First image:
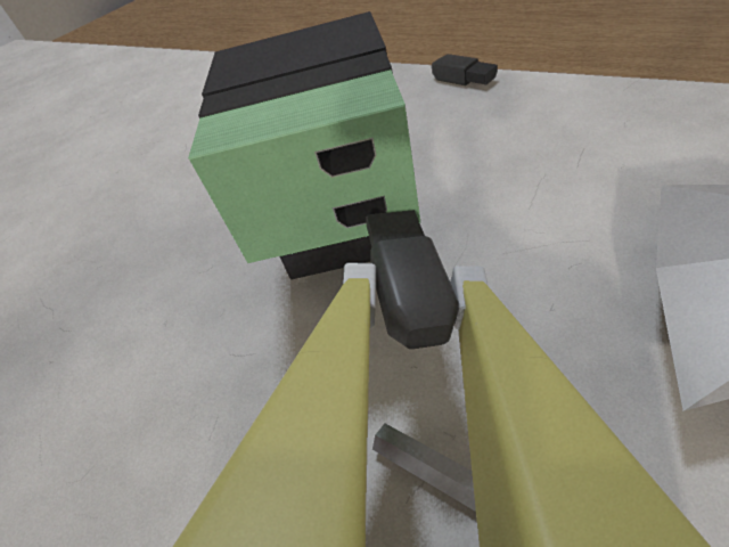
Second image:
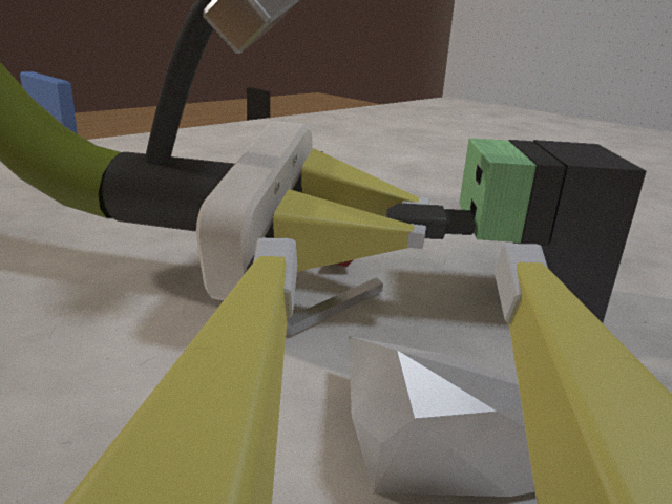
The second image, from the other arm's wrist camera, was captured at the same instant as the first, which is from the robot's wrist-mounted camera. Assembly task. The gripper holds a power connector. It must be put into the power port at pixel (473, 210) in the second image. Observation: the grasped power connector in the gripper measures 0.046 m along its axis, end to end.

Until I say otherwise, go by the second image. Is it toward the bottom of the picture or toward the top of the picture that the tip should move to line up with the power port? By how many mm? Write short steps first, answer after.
Tip at [471, 223], power port at [473, 210]
Gap along the axis ≈ 1.4 mm
Pushed straight in, it lands at [474, 223]
Its miss has a component of 13.5 px toward the bottom of the picture
Scale that way ≈ 1.82 px/mm
Offset = 13.5 / 1.82 = 7.4 mm
Answer: up, 7.4 mm
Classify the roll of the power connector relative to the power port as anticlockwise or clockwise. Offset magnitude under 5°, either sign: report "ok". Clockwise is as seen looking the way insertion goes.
clockwise
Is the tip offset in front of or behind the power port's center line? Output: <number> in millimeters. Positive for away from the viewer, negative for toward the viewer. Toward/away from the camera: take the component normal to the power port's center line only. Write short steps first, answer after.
The second image: tip at [471, 223], power port at [473, 210]
The first image: tip at [389, 222], power port at [361, 213]
Let g be the gap along the axis, d the offset away from the second image's camera, and s the offset downward in the second image
s ≈ 7.4 mm
In the second image it looks 0.1 mm out along the axis: 0.98 g + 0.21 d = 0.1
In the first image it looks 8.5 mm across the axis (right is positive): -0.93 d + 0.37 s = 8.5
Solving: g = 1.4 mm, d = -6.2 mm
Answer: -6.2
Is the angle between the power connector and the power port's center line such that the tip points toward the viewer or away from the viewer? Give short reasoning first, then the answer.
If it were straight, the power connector would be seen about 78° from end-on
It's seen about 75° from end-on
Its rear end leans 78 - 75 = 3° toward the viewer, so its tip points away from the viewer
Answer: away
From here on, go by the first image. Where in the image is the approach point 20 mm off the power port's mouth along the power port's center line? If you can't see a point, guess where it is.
[369, 256]
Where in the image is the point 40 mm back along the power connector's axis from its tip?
[422, 317]
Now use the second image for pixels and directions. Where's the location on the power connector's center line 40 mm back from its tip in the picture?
[398, 220]
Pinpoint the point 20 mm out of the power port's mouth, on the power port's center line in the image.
[437, 207]
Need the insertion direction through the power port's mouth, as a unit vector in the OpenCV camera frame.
[1.00, 0.07, -0.02]
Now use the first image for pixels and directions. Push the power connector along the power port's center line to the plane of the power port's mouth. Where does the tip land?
[389, 219]
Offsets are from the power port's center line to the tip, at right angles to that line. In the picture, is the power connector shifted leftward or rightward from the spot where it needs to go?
It's shifted rightward.
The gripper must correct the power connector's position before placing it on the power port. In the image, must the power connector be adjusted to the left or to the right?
To the left
